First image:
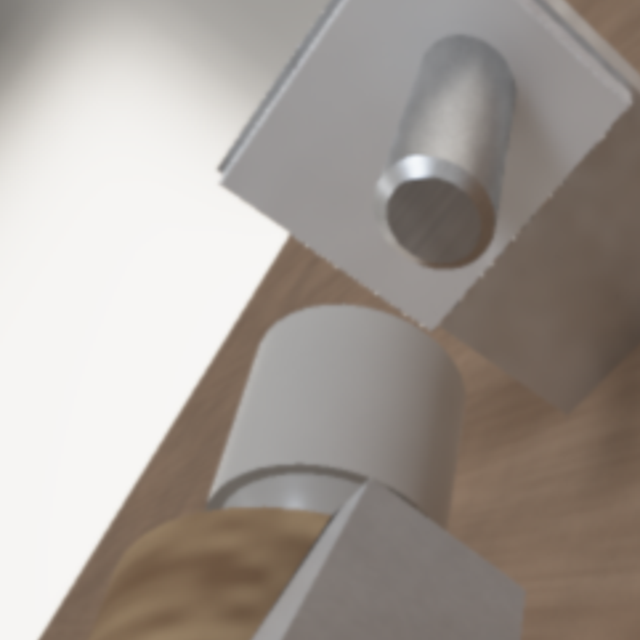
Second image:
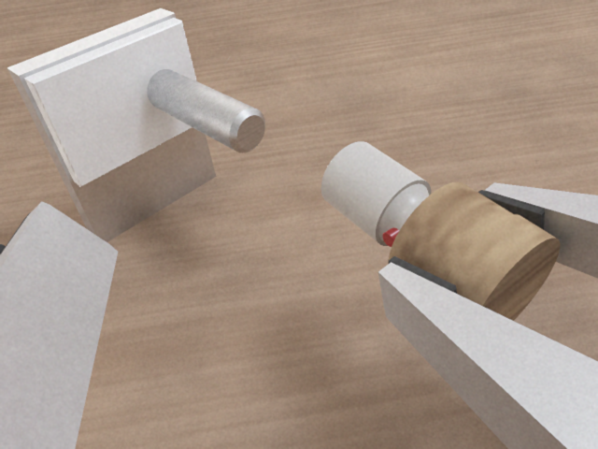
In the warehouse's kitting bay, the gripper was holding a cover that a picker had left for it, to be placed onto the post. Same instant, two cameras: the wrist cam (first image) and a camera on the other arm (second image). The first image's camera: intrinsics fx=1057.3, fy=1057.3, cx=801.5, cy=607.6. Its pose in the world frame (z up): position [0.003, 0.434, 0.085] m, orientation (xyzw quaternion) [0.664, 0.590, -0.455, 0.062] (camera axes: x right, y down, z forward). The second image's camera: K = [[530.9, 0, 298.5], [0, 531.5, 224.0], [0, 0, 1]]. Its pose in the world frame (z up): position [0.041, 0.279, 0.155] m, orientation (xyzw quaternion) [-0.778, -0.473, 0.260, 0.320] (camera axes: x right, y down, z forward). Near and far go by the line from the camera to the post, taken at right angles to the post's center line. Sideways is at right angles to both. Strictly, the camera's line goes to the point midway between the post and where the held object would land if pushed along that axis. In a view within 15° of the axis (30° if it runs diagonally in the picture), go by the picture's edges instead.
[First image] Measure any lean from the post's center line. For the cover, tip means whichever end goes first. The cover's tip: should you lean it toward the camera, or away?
away
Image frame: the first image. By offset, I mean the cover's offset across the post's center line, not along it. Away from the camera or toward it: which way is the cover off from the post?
toward
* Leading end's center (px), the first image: [364, 384]
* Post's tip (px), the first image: [433, 221]
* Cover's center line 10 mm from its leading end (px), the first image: [349, 449]
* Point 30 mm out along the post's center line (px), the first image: [406, 330]
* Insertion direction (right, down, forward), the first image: [-0.14, -0.69, 0.71]
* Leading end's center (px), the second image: [347, 173]
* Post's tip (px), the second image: [251, 132]
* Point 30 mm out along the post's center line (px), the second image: [312, 163]
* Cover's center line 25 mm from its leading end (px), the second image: [409, 218]
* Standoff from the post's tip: 45 mm
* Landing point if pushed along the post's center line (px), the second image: [250, 125]
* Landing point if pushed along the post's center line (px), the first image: [415, 206]
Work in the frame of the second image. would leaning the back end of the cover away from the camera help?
yes
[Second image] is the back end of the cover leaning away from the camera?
no
